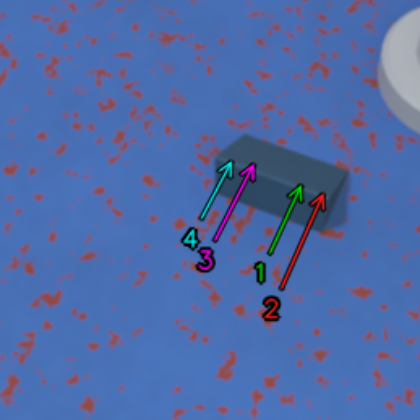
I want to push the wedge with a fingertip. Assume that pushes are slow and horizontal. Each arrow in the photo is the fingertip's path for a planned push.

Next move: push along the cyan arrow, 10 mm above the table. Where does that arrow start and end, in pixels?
From (201, 218) to (230, 162)

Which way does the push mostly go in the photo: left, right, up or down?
up

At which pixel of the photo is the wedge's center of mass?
(279, 179)

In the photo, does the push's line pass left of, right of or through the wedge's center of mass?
Left of it

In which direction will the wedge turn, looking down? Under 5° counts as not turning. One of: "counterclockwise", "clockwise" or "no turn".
clockwise
